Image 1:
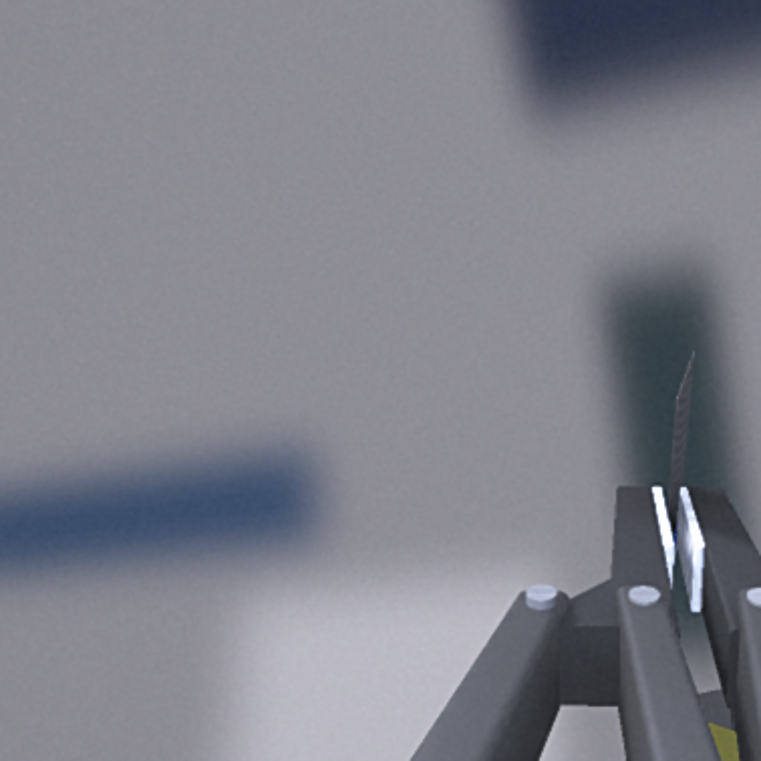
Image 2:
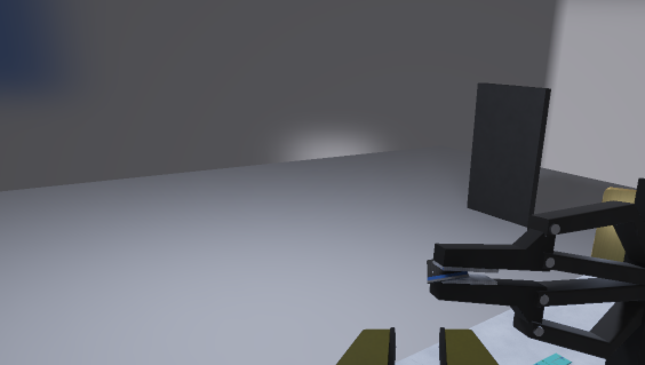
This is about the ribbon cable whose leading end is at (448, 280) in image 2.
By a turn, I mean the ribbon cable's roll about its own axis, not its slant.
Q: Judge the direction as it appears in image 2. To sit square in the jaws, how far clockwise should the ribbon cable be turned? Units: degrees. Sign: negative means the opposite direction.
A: 16

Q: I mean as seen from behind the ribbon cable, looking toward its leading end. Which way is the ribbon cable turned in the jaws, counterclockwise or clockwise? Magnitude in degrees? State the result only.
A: 16° clockwise

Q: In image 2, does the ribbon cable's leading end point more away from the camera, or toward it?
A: Toward

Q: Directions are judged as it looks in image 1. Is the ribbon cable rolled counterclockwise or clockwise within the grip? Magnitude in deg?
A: 16° clockwise

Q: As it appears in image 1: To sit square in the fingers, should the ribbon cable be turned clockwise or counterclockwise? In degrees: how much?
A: 16° counterclockwise
